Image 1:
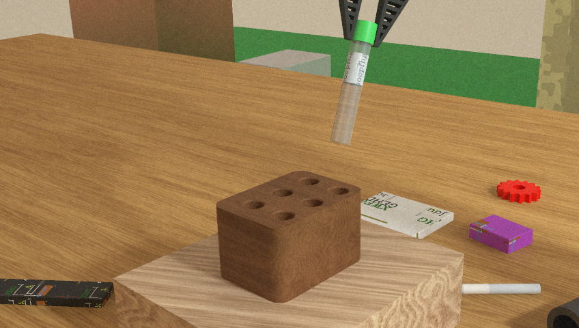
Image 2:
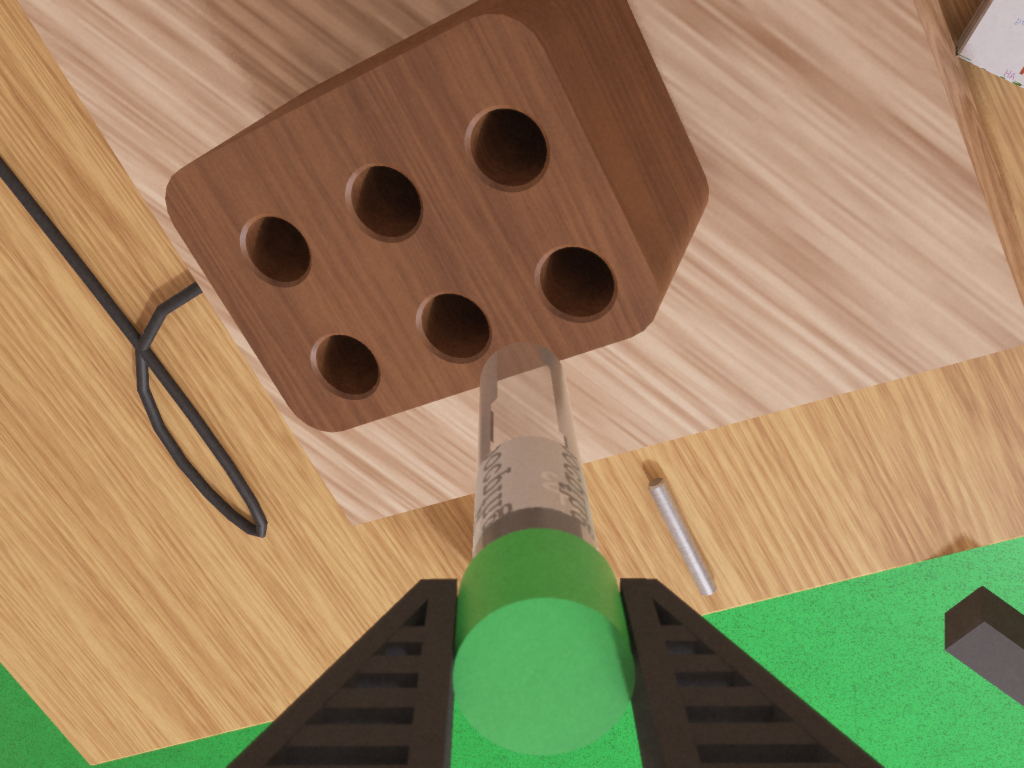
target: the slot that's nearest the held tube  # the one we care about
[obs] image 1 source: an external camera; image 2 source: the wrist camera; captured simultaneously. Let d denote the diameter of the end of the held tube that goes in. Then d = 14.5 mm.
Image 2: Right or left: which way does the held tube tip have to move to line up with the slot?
Left

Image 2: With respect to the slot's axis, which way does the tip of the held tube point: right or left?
Left

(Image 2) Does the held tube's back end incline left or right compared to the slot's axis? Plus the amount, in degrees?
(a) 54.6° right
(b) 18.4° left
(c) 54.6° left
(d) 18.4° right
d

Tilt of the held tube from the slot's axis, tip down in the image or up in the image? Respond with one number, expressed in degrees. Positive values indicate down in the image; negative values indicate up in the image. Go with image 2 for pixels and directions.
12.5

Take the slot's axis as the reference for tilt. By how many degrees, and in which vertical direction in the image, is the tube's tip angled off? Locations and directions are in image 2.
12.5° down

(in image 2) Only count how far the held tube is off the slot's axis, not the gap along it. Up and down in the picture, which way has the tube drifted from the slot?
Down

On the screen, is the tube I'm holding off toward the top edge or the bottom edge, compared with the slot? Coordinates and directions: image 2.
bottom
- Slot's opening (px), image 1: x=338, y=190
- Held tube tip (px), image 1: x=339, y=143
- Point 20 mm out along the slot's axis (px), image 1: x=338, y=164
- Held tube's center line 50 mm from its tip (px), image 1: x=354, y=75
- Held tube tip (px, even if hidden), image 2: x=522, y=381
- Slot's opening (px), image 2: x=575, y=284
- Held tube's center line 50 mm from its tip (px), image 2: x=531, y=508
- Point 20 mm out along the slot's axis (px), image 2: x=546, y=331
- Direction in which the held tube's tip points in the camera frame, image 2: [-0.01, -0.32, 0.95]
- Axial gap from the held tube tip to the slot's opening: 36.4 mm
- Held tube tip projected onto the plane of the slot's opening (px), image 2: x=579, y=289
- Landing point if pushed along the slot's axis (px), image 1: x=339, y=190
